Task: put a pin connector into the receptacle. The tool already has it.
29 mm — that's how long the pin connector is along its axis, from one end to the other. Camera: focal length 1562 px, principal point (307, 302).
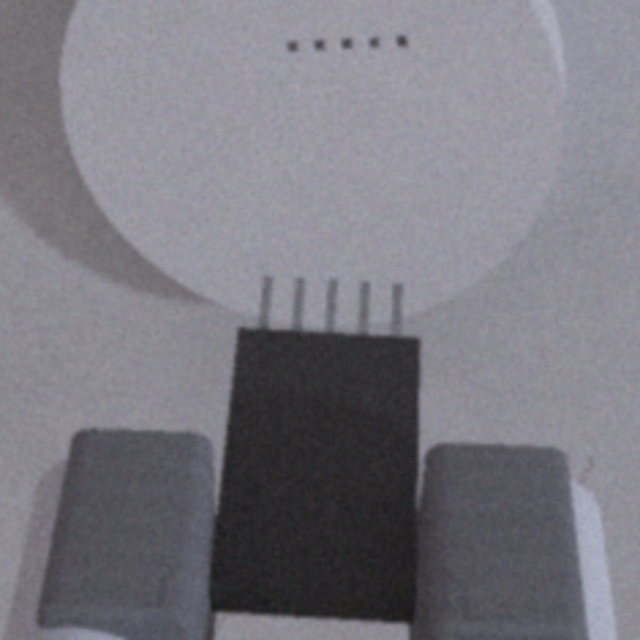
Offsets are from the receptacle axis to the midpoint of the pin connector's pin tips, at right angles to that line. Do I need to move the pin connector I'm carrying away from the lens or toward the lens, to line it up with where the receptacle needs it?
I need to move it toward the lens.
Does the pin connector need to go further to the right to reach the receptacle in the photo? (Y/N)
N
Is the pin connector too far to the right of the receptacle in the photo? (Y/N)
Y
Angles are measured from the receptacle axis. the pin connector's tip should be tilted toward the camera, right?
no
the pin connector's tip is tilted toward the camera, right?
yes
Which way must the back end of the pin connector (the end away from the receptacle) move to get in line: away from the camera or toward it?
Toward it
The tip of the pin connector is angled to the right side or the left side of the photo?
It is angled to the left side.
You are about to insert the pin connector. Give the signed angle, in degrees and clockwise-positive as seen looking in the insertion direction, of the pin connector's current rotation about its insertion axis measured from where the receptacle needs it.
+9°
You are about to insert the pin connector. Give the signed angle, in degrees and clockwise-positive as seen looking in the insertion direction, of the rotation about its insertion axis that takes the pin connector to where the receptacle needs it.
-9°
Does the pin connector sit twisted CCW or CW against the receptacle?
It sits twisted 9° CW.
